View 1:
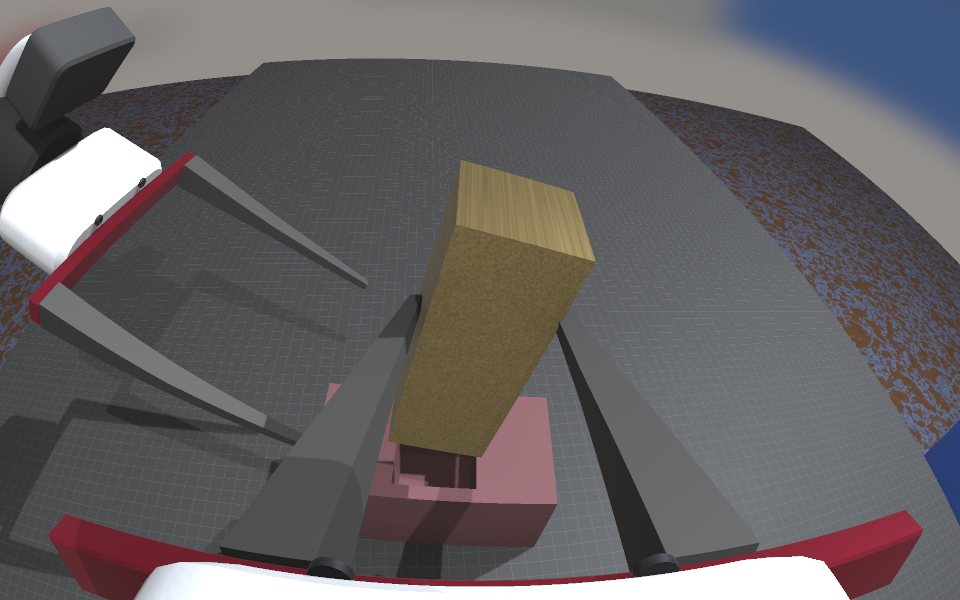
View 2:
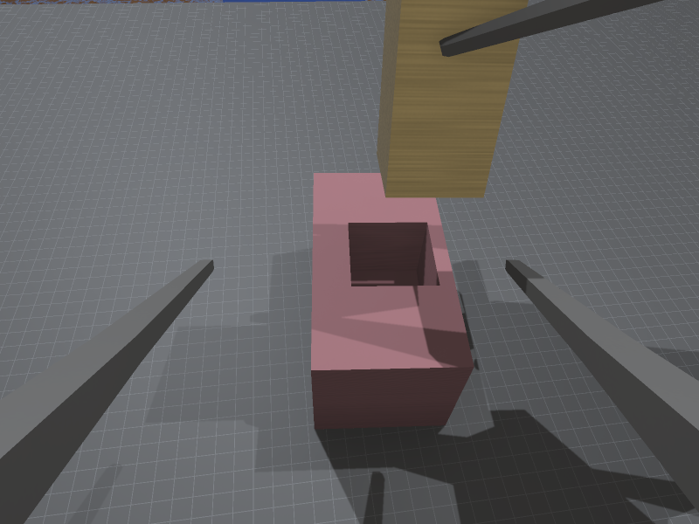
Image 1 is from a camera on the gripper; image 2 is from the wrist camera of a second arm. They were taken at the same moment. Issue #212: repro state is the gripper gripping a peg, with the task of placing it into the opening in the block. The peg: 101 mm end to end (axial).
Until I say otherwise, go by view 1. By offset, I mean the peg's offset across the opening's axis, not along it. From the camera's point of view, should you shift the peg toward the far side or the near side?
The far side
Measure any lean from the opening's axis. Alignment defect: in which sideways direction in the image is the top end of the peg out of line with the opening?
Right
